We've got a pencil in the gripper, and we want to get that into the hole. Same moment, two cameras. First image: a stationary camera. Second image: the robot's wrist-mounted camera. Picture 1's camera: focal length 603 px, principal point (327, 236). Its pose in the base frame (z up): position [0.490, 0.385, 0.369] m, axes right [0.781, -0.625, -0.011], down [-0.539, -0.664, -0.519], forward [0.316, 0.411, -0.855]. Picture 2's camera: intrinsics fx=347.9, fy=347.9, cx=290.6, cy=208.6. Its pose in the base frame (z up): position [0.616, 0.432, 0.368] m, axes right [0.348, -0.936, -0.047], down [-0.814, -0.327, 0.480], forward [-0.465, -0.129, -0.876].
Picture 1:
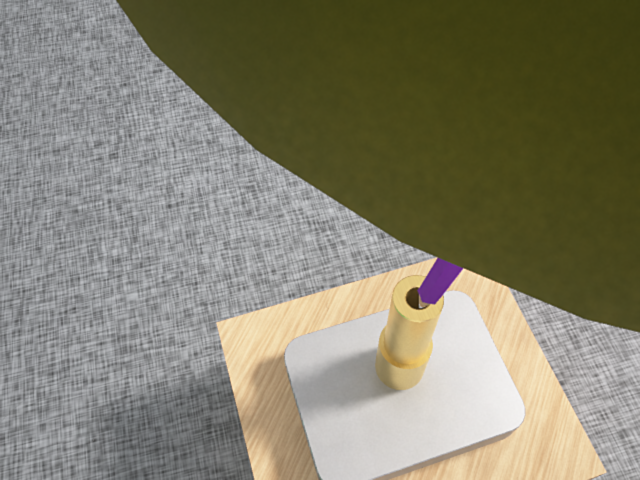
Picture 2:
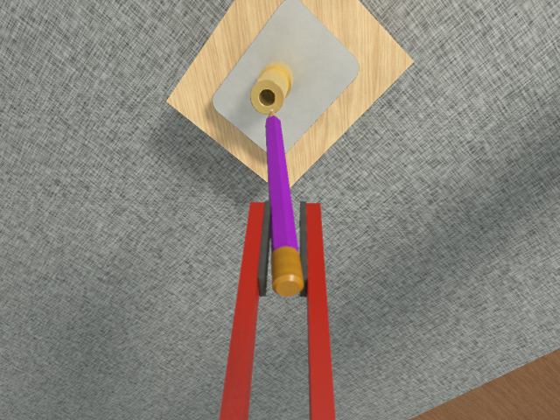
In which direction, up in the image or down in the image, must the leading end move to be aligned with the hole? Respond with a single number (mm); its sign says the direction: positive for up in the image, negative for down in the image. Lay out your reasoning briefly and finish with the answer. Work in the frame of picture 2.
Leading end at (271, 109), hole at (267, 97)
Gap along the axis ≈ 5.2 mm
Pushed straight in, it lands at (272, 107)
Its miss has a component of 9.9 px down in the image
Scale that way ≈ 1.86 px/mm
Offset = 9.9 / 1.86 = 5.3 mm
Final answer: +5.3
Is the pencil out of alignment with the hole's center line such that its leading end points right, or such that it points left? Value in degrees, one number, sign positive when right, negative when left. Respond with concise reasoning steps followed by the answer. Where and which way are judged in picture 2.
Leading end at (271, 109)
50 mm back along its center line: (275, 152)
If it were straight, that would be at (260, 137)
The difference has a component of 14.8 px right
At about 2.37 px/mm, that's 14.8 / 2.37 = 6.2 mm
Its back end leans asin(6.2 / 50) = 7° that way, so its leading end points left
Final answer: -7
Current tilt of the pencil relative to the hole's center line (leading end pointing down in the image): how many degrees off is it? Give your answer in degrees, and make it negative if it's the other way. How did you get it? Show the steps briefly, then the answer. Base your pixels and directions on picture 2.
Leading end at (271, 109)
50 mm back along its center line: (275, 152)
If it were straight, that would be at (260, 137)
The difference has a component of 15.6 px down in the image
At about 2.3 px/mm, that's 15.6 / 2.3 = 6.8 mm
Its back end leans asin(6.8 / 50) = 8° that way, so its leading end points up in the image
Final answer: -8
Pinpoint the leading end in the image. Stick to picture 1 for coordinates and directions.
(420, 306)
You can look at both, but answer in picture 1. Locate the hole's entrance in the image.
(418, 297)
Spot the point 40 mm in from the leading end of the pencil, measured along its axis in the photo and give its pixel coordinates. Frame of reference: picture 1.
(444, 272)
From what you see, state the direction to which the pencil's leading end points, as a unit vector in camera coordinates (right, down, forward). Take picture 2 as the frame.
[-0.08, -0.59, 0.80]
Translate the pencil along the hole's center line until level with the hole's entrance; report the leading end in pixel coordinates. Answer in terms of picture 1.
(418, 313)
